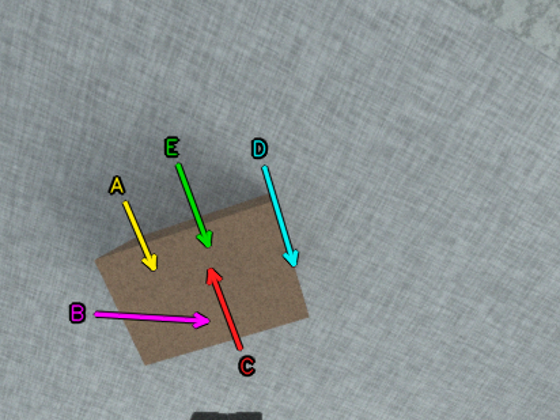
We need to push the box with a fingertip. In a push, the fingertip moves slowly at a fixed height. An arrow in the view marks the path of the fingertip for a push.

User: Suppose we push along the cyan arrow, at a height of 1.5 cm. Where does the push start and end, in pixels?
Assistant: From (264, 167) to (293, 263)

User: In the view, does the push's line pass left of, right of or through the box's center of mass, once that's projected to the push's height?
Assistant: Right of it

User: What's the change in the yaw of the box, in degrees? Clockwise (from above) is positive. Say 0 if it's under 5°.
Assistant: 43
